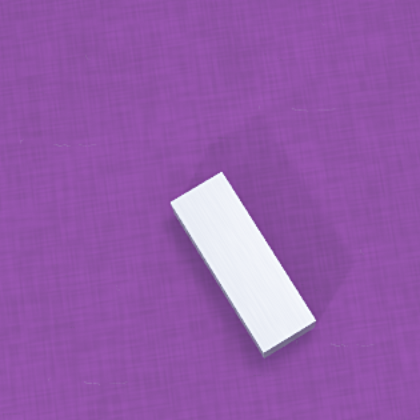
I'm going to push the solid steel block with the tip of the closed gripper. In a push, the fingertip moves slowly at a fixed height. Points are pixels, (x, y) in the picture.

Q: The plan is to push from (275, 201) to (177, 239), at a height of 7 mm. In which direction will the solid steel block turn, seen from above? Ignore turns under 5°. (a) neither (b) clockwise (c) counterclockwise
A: c
